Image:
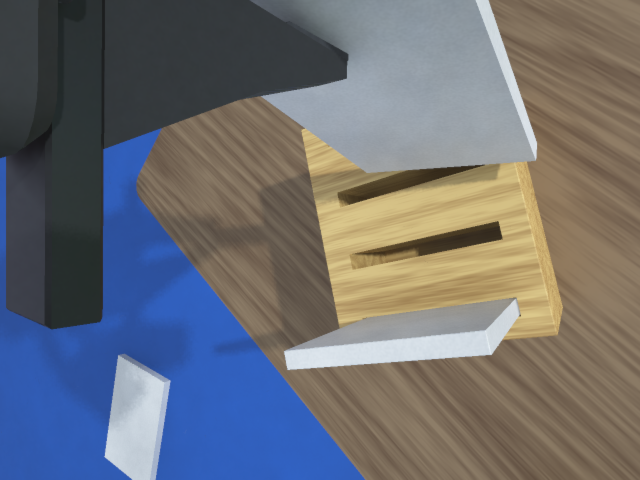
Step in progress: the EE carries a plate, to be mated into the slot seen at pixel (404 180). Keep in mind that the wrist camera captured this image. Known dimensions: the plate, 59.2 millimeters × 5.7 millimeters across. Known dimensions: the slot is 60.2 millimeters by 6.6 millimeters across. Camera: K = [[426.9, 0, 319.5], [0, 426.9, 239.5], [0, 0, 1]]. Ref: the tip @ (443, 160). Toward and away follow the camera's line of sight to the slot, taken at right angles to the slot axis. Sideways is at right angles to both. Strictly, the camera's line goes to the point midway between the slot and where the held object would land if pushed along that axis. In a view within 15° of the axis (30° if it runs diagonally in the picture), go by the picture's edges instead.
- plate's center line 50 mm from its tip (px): (382, 91)
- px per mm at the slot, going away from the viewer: 2.4
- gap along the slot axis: 9.5 mm
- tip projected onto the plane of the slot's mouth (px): (449, 163)
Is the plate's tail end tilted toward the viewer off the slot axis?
no
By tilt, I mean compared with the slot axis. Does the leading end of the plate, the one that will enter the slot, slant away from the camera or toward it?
toward
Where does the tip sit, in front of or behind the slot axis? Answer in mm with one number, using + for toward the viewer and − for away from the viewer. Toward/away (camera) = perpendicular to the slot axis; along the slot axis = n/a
13.8
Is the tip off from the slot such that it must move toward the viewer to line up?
no
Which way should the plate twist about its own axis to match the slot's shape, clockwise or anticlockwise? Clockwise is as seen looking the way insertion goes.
anticlockwise
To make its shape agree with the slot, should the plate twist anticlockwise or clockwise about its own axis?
anticlockwise
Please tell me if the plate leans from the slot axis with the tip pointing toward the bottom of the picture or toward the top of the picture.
down
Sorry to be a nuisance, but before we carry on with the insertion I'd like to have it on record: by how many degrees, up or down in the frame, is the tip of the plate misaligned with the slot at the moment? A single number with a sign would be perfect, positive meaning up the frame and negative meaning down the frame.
-10°
